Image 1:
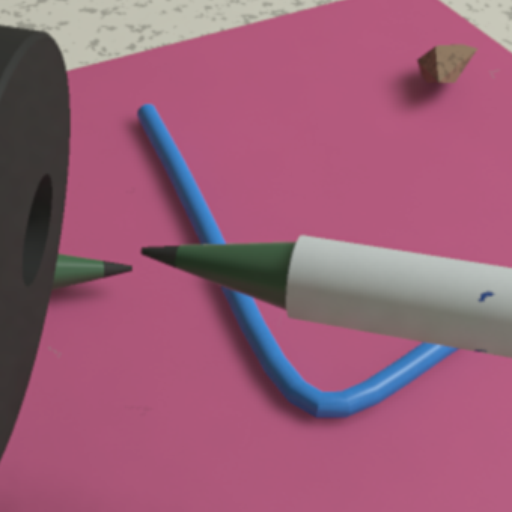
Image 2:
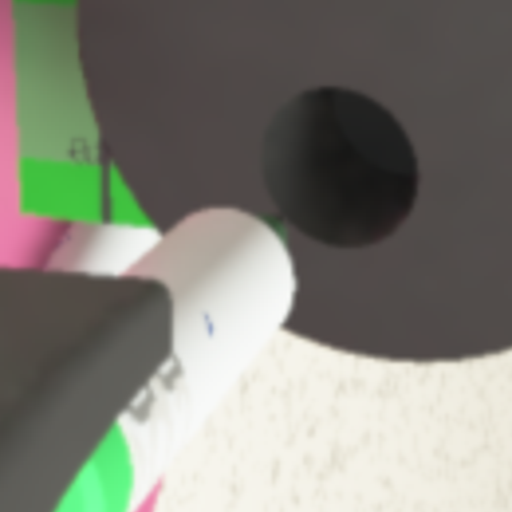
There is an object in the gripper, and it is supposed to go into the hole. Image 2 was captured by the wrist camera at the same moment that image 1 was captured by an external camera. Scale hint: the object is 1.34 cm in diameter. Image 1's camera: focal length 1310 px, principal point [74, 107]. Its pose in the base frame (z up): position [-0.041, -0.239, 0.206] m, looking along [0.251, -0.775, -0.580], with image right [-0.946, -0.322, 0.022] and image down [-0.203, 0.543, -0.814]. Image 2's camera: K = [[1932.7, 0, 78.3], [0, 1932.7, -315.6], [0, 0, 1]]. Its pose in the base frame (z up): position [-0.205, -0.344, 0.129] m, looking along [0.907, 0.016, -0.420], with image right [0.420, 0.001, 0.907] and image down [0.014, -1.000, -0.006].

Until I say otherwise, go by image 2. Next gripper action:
Swing the object's tail end 6.9 degrees to the left and 7.2 degrees toward the bottom of the picture, pivoting on its leading end. Then push it straight in.
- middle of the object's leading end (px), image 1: [141, 250]
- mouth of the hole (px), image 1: [37, 229]
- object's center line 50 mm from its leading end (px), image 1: [448, 302]
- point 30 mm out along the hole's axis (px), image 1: [213, 261]
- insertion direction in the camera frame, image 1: [-0.97, -0.16, 0.19]
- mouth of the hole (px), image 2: [338, 167]
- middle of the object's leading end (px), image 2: [280, 221]
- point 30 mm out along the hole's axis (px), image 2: [252, 252]
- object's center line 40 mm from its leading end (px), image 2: [189, 314]
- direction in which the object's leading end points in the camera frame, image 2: [0.30, 0.05, 0.95]
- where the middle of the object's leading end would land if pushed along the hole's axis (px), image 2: [329, 173]
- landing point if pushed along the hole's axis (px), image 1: [39, 232]
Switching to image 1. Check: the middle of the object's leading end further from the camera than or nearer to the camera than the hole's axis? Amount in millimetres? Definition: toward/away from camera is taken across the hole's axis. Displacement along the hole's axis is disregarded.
further, 1 mm
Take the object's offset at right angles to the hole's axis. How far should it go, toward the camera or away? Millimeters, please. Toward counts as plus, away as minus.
+1 mm
